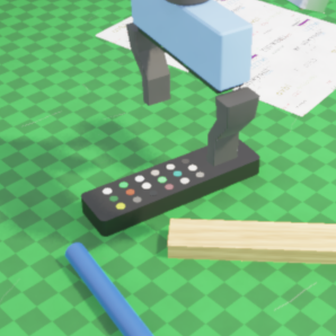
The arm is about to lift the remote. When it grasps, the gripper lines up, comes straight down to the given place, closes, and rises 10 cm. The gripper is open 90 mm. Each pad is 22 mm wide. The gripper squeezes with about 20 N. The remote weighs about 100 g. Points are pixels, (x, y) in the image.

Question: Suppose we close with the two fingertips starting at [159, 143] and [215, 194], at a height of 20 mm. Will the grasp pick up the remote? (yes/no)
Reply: no
